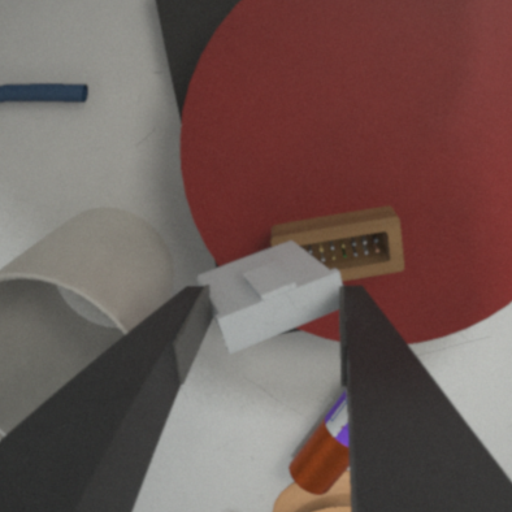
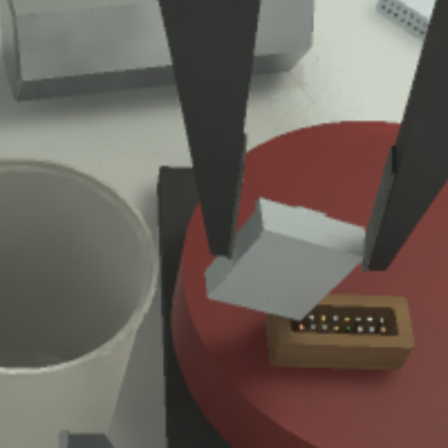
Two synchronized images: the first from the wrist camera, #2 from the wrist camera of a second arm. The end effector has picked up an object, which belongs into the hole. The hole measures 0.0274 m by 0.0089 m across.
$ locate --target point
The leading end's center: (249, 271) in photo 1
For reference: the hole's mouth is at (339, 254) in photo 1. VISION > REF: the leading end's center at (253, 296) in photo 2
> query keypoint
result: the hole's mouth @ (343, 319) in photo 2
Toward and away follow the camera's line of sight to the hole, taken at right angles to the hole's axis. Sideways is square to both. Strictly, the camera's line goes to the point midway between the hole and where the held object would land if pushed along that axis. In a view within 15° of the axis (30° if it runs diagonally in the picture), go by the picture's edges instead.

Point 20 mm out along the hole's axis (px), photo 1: (347, 286)
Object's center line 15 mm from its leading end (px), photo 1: (267, 292)
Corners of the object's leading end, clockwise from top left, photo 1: (195, 275), (292, 239), (299, 268), (205, 304)
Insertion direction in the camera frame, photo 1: [-0.09, -0.48, 0.87]
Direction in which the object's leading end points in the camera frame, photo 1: [-0.42, -0.40, 0.81]
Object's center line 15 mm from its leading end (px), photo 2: (286, 259)
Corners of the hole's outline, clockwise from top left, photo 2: (288, 303), (394, 307), (399, 336), (291, 332)
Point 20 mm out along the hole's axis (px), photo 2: (367, 267)
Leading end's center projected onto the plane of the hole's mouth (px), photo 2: (248, 310)
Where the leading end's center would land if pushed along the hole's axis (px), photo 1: (250, 263)

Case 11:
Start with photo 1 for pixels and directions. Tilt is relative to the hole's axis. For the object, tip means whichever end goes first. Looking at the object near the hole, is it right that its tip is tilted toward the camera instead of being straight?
No

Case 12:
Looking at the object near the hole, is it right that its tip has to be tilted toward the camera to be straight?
Yes

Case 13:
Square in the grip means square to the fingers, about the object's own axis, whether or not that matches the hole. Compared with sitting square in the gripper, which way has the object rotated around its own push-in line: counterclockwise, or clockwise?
It has rotated counterclockwise, by 12 degrees.

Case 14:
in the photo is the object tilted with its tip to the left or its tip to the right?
left

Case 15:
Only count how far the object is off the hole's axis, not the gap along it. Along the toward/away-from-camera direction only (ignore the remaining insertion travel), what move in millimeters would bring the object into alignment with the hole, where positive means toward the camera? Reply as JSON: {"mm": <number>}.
{"mm": 0.9}

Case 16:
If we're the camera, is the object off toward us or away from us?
away from us

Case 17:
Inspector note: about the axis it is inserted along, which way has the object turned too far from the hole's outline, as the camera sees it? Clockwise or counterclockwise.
counterclockwise

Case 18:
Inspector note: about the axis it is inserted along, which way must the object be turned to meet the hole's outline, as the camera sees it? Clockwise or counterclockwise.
clockwise

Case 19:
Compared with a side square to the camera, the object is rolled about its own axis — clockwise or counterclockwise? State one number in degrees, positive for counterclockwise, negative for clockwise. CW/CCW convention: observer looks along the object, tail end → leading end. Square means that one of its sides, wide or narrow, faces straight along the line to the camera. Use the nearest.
-23
